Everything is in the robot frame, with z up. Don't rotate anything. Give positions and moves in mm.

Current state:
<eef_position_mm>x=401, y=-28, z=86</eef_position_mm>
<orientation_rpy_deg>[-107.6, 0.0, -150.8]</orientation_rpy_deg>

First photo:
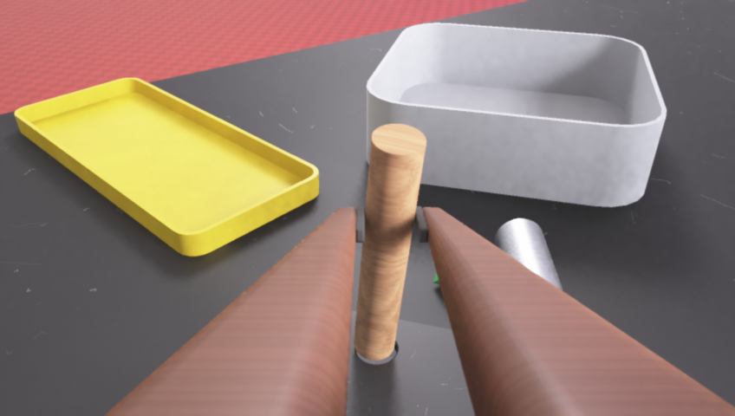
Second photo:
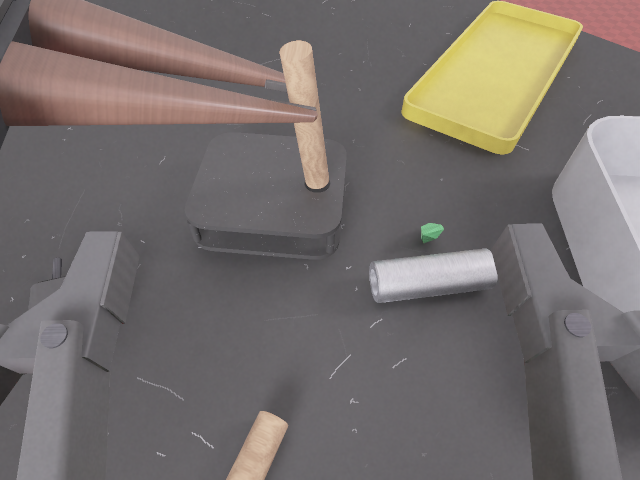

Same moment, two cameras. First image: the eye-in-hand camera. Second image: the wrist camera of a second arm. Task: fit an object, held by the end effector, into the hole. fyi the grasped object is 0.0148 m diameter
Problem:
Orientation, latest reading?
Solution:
[-107.6, 0.0, -150.8]
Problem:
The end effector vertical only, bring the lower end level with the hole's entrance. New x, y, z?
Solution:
x=401, y=-28, z=84
